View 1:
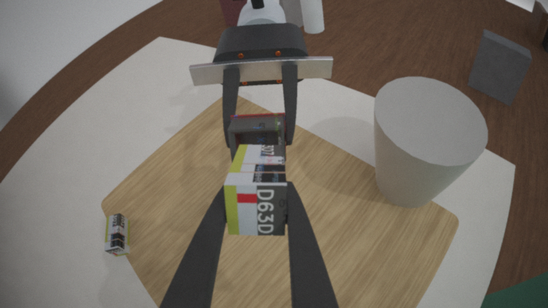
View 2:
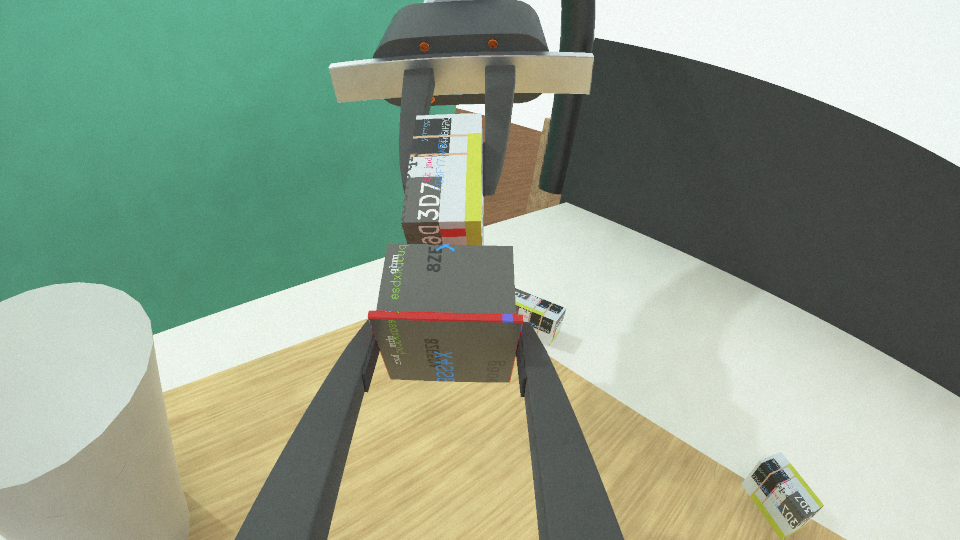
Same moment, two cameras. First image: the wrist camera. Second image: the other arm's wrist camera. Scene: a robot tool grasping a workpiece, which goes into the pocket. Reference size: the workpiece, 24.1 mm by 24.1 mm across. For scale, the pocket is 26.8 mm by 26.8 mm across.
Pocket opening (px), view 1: (257, 153)
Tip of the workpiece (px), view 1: (261, 164)
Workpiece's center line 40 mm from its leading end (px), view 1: (257, 199)
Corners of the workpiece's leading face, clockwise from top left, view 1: (239, 144), (282, 145), (281, 183), (241, 183)
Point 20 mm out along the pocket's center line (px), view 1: (255, 169)
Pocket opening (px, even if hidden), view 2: (451, 281)
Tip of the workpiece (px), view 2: (444, 244)
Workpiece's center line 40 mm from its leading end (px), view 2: (450, 155)
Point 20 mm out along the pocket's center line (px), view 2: (454, 232)
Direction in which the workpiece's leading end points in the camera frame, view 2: [-0.01, 0.86, -0.51]
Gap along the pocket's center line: 14.5 mm
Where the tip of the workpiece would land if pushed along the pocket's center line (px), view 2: (441, 281)
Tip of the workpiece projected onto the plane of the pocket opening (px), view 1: (262, 153)

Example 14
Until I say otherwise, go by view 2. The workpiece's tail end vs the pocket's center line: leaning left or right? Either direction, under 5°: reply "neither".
neither

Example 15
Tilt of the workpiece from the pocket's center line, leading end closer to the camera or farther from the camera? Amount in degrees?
Farther, 7°

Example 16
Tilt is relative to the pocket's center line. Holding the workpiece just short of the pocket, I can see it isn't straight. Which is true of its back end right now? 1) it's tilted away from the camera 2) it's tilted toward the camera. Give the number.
2

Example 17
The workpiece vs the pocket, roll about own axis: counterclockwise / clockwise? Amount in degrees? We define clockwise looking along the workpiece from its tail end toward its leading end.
Clockwise, 4°

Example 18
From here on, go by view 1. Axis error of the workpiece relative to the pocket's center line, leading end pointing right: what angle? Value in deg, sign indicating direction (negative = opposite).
1
